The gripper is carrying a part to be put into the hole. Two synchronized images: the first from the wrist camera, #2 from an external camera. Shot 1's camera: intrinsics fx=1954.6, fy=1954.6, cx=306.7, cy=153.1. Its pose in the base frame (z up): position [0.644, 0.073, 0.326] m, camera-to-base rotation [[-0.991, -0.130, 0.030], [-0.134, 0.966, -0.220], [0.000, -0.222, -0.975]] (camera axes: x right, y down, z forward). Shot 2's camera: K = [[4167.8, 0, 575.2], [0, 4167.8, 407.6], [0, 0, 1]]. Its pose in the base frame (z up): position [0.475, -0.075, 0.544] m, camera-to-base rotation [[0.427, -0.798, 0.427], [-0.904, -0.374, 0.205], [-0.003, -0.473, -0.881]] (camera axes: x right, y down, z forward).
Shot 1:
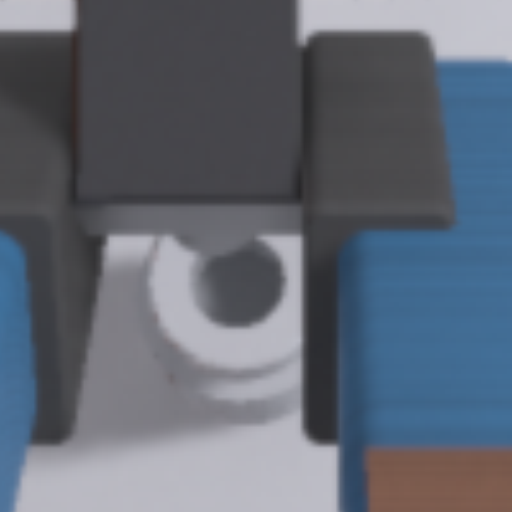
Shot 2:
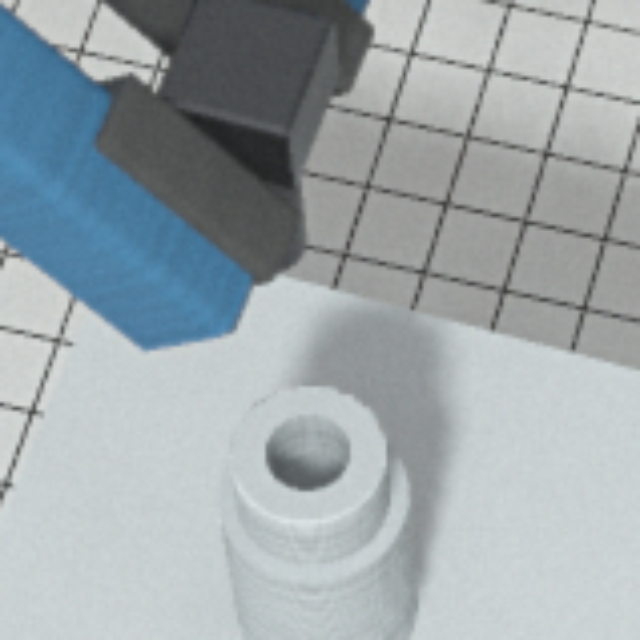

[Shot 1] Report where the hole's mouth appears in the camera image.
(237,280)
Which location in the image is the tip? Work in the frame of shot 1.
(213,206)
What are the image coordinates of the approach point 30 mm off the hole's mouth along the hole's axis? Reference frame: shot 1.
(224,222)
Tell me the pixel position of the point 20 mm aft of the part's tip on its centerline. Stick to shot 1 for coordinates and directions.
(199,147)
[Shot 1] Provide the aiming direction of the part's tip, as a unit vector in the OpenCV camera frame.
[0.00, 0.22, 0.97]
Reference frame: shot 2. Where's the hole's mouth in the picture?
(307,452)
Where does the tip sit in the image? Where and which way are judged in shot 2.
(268,244)
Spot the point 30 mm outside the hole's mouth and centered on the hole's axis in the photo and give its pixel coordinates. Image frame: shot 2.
(290,319)
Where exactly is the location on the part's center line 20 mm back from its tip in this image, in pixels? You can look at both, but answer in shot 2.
(254,140)
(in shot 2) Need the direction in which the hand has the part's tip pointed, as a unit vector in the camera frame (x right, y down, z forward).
[0.00, 0.47, 0.88]
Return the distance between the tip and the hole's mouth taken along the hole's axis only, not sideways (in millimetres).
44
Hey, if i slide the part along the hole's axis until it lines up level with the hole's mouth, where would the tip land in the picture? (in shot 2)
(296,447)
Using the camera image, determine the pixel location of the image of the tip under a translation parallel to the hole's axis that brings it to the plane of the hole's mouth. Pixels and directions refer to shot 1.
(234,294)
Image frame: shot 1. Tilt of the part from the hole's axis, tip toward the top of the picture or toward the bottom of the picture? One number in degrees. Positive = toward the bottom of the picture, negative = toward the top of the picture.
0
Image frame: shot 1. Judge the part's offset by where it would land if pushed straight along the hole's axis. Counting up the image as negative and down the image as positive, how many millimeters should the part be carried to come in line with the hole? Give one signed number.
-1 mm
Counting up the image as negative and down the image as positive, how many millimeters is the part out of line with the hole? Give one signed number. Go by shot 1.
+1 mm
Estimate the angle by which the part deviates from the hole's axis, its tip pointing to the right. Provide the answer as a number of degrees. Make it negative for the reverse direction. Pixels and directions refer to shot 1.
0
